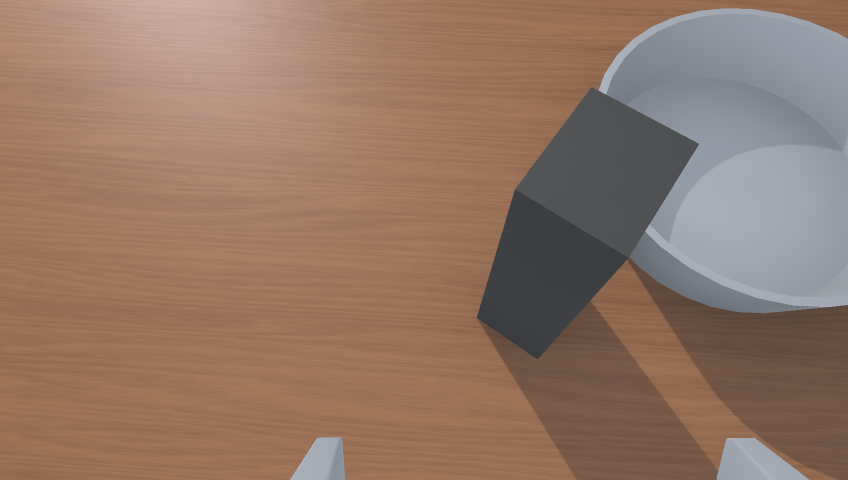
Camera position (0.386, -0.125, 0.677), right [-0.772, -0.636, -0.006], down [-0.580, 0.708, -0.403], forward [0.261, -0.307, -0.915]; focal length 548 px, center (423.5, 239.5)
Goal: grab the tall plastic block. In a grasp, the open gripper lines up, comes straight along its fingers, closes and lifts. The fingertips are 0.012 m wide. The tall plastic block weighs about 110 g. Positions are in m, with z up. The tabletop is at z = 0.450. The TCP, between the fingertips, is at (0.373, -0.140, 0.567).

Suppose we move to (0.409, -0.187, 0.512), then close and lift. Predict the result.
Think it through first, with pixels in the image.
Open fingertips: (384, 266) and (602, 265)
Their height above the table: 0.062 m
Way in: a finger hits the tall plastic block at (612, 261).
Answer: A finger hits the tall plastic block on the way in.
